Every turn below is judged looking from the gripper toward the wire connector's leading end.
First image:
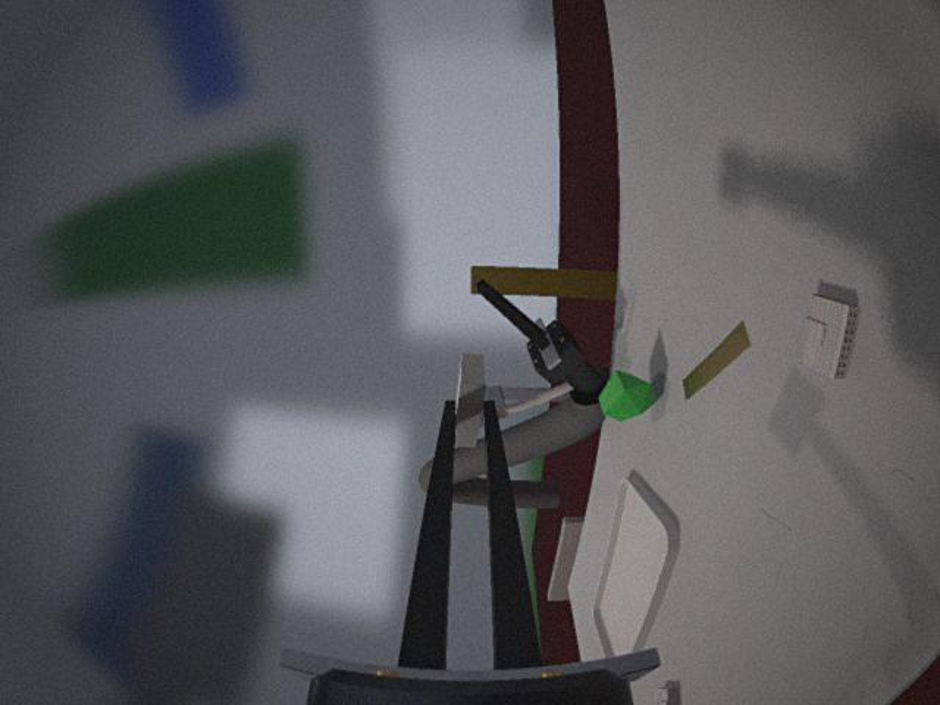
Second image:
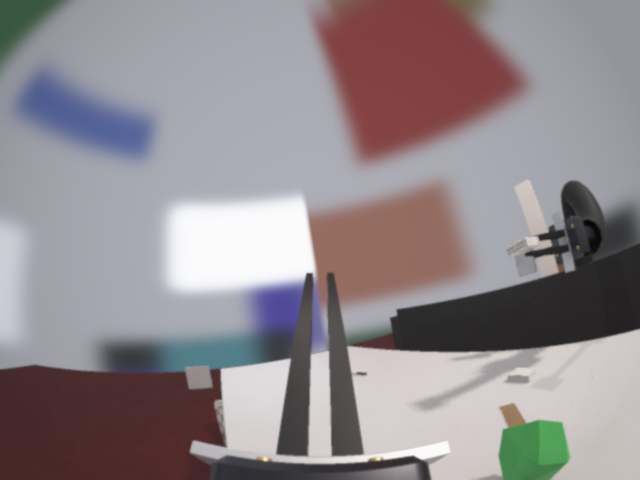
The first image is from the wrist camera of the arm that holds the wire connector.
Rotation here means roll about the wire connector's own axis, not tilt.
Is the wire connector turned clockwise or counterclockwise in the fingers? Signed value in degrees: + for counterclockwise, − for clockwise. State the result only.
-6
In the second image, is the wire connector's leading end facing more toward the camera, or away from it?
toward
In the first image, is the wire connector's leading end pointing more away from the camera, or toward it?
away
